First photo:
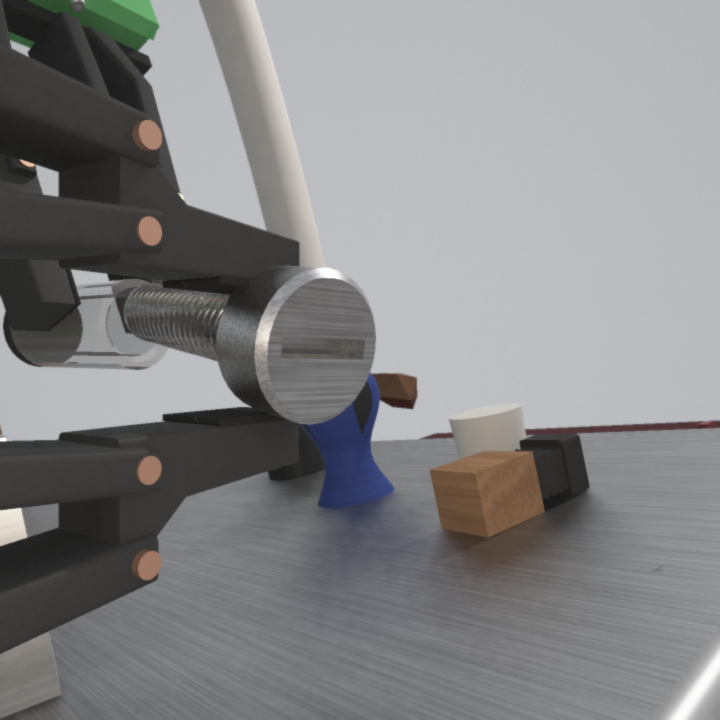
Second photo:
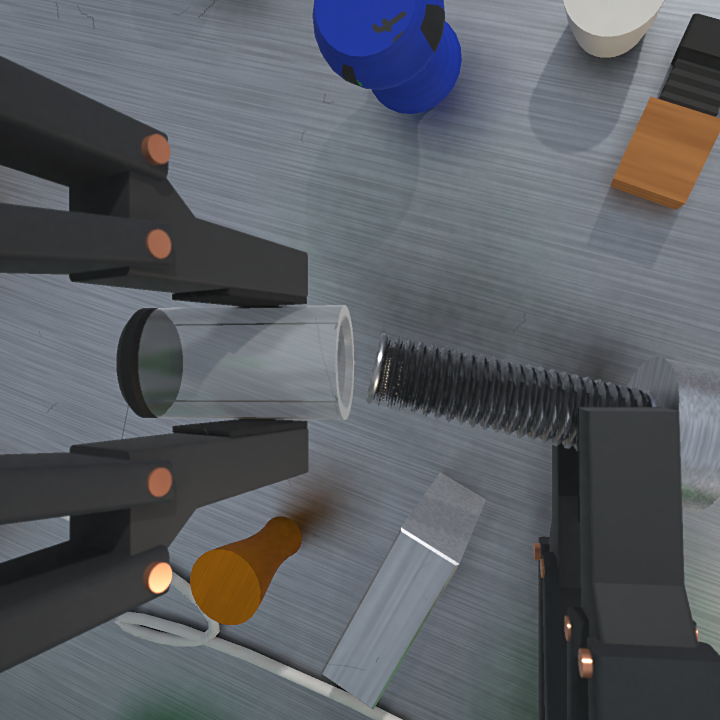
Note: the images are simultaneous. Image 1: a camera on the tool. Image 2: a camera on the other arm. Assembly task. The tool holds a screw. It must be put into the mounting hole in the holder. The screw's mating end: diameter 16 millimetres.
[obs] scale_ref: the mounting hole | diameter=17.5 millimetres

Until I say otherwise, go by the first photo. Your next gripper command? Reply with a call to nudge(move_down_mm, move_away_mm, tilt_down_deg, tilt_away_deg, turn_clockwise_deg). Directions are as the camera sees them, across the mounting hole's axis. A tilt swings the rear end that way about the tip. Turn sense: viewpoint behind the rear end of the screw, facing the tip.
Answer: nudge(3.3, 1.0, -7, 13, 0)
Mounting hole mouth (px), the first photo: (138, 324)
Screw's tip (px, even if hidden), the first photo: (150, 312)
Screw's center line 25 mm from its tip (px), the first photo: (197, 322)
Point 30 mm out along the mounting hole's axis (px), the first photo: (215, 322)
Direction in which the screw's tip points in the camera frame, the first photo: [-0.69, -0.15, 0.71]
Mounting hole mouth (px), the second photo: (345, 362)
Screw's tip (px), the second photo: (373, 367)
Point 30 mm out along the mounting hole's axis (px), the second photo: (485, 361)
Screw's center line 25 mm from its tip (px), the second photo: (488, 393)
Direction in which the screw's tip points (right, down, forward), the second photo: [-0.98, -0.21, 0.00]
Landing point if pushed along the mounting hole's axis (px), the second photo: (343, 367)
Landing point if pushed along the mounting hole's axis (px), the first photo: (134, 312)

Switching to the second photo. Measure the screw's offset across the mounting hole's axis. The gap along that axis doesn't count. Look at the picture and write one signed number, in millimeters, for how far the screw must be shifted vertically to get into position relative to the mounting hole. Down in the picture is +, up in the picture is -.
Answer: -1.2 mm

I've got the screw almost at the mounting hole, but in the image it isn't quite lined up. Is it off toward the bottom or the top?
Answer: bottom

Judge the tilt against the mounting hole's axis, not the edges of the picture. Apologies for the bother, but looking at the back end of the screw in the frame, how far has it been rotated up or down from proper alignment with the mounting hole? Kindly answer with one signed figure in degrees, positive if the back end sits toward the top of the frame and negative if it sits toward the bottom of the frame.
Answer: -13°

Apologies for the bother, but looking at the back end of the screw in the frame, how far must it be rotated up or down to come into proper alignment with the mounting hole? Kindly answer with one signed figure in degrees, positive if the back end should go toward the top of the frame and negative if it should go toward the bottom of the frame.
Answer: +13°
